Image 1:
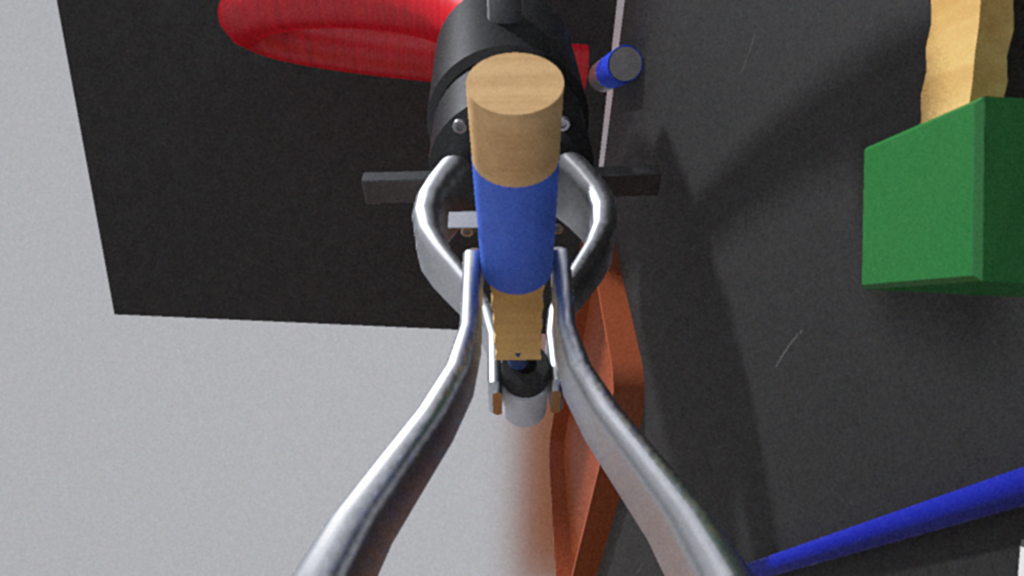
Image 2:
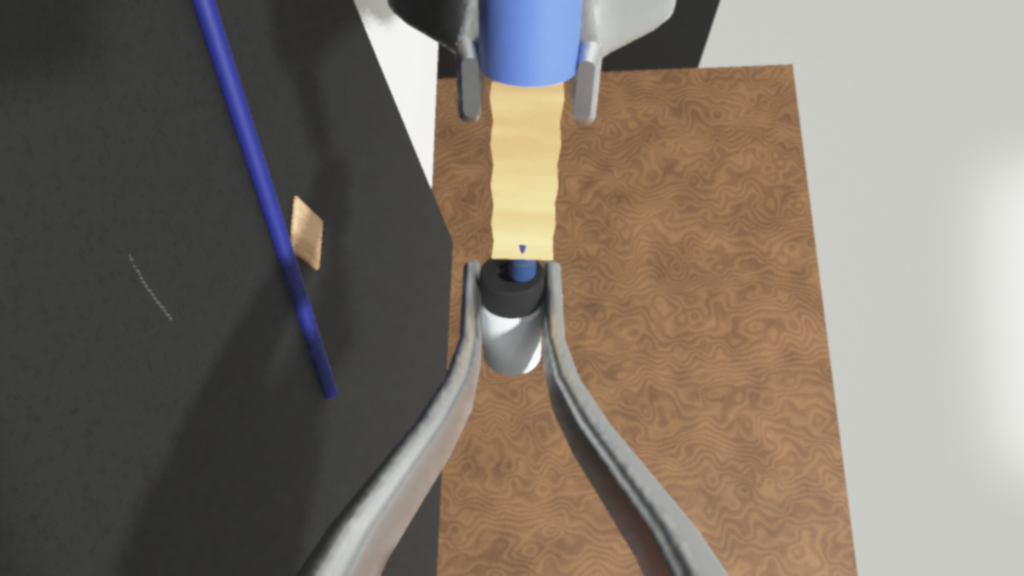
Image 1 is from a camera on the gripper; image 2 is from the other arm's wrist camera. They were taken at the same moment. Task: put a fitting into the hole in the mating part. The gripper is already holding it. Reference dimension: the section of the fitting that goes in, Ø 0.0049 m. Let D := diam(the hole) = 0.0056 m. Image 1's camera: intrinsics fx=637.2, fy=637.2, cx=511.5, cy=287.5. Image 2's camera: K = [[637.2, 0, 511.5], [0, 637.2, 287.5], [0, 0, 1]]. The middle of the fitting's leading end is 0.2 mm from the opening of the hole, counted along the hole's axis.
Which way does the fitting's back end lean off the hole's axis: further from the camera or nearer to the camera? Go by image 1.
Nearer

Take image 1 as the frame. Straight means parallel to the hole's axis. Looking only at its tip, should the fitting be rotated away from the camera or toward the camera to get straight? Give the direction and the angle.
Toward the camera, 2°

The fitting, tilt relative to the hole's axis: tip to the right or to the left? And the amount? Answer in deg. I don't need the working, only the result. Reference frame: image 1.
1° right

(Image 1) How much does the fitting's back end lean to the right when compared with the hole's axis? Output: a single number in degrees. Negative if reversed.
-1
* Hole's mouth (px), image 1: (525, 363)
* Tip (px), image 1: (518, 361)
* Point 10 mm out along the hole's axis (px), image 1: (526, 341)
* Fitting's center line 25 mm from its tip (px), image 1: (517, 303)
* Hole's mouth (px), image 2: (512, 271)
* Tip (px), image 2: (521, 273)
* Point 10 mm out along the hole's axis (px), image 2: (512, 228)
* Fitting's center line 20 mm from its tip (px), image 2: (524, 177)
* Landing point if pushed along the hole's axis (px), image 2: (521, 274)
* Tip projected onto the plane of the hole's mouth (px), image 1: (518, 361)
